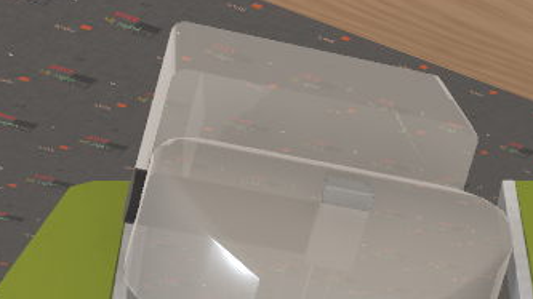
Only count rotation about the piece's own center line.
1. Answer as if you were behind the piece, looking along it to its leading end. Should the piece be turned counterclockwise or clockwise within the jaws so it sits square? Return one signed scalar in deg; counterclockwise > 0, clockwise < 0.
15

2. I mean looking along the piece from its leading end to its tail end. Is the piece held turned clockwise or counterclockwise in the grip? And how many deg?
counterclockwise, 15°

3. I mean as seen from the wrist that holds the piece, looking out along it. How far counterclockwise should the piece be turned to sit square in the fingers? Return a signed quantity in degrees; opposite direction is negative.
15
